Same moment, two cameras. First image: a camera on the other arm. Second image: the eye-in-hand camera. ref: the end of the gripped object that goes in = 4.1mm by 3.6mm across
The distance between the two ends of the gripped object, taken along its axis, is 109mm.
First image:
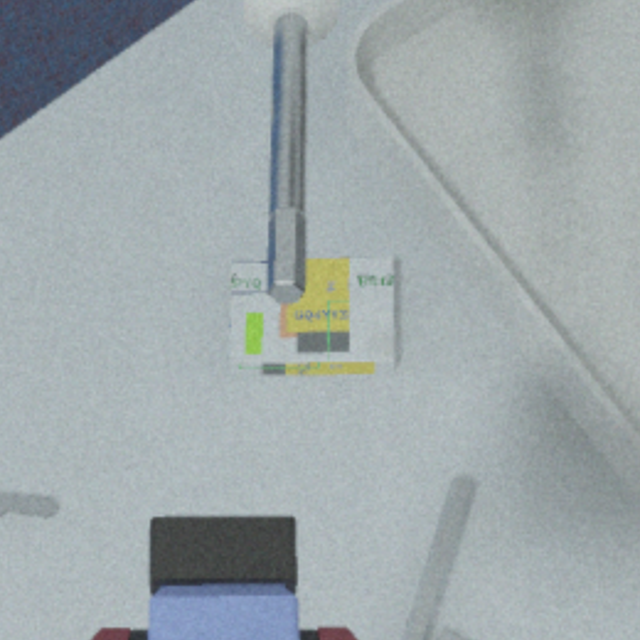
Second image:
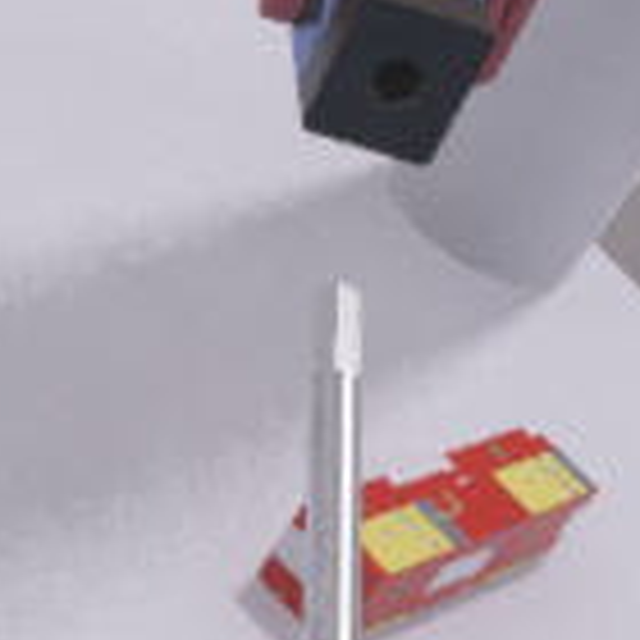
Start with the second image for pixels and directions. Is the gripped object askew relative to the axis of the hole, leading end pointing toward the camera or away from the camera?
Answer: Toward
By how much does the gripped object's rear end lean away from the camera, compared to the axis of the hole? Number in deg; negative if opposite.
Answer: 4.0
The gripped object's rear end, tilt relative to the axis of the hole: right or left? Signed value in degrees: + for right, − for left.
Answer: -5.7
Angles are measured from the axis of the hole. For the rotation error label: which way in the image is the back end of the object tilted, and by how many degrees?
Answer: Left, 5.7°
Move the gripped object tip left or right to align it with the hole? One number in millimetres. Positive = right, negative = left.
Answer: 7.7
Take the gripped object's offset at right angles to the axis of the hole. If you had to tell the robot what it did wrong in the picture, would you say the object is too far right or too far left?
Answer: I'd say it's too far left.
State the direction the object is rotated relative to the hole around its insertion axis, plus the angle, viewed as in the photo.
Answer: counterclockwise, 22.1°
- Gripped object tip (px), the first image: [286, 294]
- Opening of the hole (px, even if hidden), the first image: [222, 545]
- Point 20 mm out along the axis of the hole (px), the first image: [221, 358]
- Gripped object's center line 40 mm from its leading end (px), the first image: [290, 26]
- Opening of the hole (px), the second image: [397, 83]
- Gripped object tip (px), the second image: [336, 300]
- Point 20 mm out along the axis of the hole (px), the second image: [421, 215]
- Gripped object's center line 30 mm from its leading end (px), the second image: [332, 587]
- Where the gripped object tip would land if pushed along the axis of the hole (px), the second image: [309, 97]
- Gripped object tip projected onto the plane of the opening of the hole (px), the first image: [293, 558]
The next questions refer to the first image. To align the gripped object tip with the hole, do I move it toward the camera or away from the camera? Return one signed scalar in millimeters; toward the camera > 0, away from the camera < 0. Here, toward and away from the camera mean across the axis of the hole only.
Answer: 3.9
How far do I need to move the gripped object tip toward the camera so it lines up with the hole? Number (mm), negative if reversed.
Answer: 3.9
